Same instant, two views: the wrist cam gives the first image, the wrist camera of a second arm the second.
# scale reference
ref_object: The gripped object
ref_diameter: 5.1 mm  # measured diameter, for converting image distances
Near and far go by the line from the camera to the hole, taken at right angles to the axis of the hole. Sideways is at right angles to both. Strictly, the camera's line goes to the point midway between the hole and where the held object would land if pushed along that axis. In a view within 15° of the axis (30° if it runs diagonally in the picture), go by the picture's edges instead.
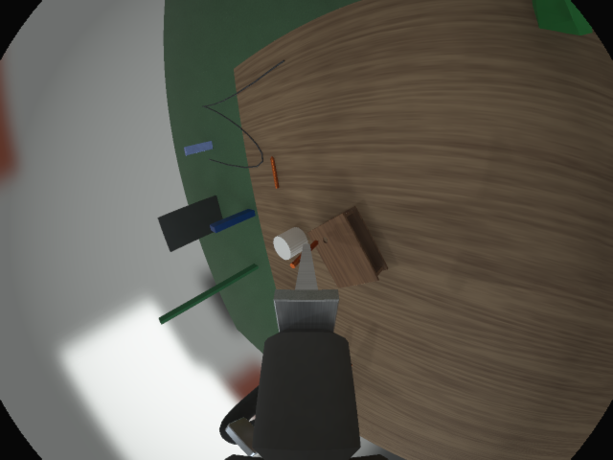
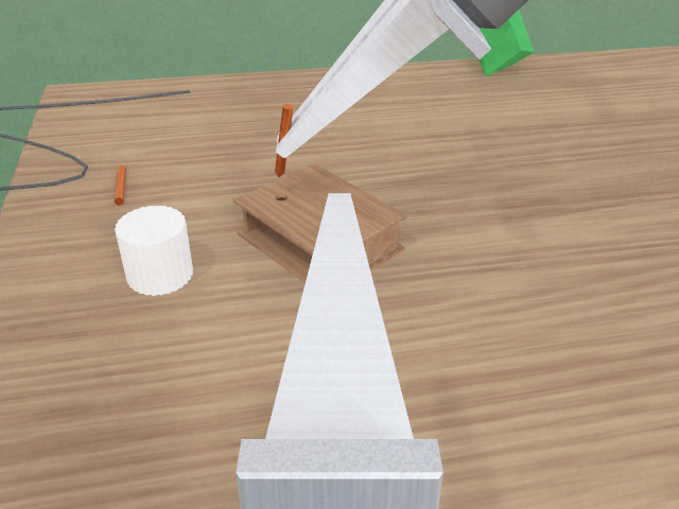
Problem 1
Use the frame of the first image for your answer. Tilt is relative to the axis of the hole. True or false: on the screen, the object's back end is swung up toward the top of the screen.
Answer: False

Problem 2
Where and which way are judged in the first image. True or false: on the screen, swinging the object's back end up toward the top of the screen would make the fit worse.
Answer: False

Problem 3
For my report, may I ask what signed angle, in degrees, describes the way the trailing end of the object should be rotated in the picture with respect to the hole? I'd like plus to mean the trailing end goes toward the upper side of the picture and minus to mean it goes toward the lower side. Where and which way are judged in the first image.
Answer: +9°

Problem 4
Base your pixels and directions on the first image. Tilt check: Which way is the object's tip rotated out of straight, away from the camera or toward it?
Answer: The tip is rotated 3° away from the camera.

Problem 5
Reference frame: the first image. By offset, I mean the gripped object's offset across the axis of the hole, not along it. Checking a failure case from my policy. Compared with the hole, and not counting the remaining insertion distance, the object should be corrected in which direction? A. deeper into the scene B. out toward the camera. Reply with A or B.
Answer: A

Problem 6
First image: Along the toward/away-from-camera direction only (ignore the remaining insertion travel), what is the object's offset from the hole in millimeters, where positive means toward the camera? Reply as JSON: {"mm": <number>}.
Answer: {"mm": 2}

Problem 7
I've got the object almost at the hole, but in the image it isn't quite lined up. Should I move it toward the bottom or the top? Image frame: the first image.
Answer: bottom
